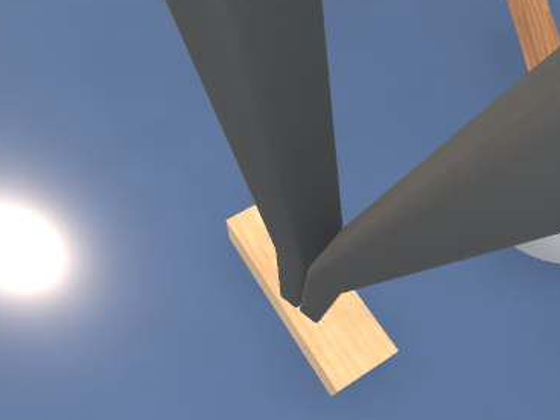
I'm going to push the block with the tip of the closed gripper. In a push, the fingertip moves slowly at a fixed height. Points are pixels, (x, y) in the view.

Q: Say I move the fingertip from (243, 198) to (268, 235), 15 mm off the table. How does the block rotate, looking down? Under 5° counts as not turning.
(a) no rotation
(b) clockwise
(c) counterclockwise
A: a
